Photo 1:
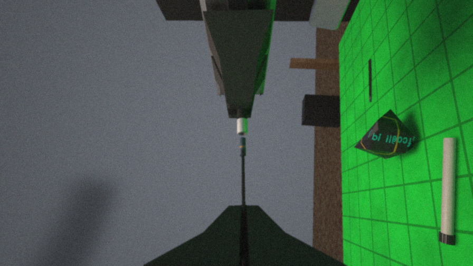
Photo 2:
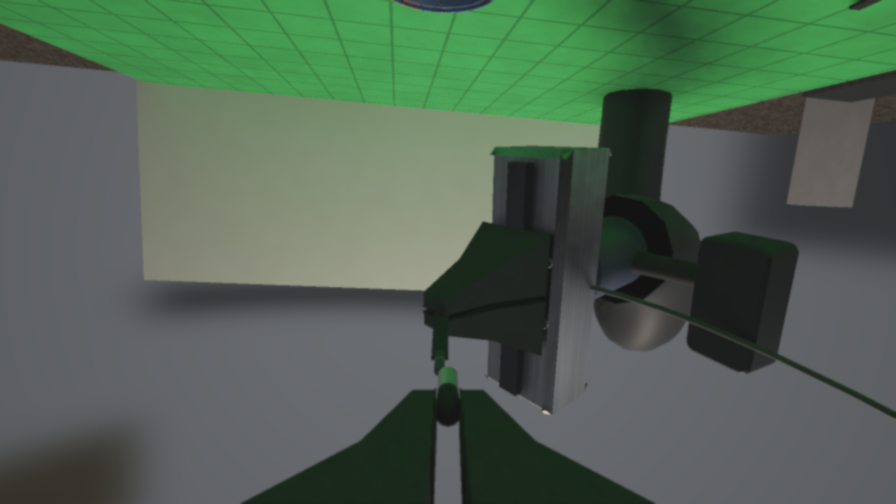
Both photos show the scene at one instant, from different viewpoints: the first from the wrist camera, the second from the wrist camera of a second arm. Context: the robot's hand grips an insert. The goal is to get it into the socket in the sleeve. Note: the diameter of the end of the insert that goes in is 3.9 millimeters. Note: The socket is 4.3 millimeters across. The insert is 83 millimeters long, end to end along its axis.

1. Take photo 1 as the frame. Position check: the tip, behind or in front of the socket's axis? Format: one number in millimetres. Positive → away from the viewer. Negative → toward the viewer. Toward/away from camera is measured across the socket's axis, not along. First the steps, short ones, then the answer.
Photo 1: tip at [242, 138], socket at [242, 133]
Photo 2: tip at [439, 371], socket at [447, 374]
Let g be the gap along the axis, d the offset away from photo 1's camera, and s the offset to the right in photo 1
s ≈ 0.1 mm
In photo 1 it looks 2.9 mm out along the axis: 0.91 g + 0.41 d = 2.9
In photo 2 it looks -3.1 mm across the axis (right is positive): -1.0 d = -3.1
Solving: g = 1.8 mm, d = 3.1 mm
=> 3.1
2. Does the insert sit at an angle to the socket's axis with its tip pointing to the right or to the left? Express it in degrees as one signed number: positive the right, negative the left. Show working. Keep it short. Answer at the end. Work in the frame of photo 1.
Tip at [242, 138]
50 mm back along its center line: [243, 218]
If it were straight, that would be at [243, 218]
The difference has a component of 0.0 px to the left
At about 1.75 px/mm, that's 0.0 / 1.75 = 0.0 mm
Its back end leans asin(0.0 / 50) = 0° that way
=> 0
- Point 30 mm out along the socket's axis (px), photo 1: [243, 179]
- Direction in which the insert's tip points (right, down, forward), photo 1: [0.00, -0.91, 0.41]
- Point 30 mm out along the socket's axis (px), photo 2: [447, 334]
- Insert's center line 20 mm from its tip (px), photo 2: [440, 343]
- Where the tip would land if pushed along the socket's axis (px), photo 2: [439, 374]
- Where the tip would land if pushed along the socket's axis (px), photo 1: [242, 135]
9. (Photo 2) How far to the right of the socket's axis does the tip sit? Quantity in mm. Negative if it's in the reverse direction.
-3.1
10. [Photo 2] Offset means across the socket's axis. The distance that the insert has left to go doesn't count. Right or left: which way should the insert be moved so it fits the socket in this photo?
right
